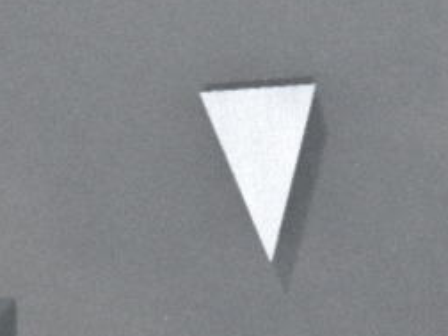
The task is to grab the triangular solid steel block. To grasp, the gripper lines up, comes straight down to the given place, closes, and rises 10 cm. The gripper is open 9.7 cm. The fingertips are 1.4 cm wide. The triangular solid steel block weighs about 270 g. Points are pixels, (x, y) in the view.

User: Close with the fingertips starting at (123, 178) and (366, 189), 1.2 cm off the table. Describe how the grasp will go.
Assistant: It's held firmly, and lifts cleanly.
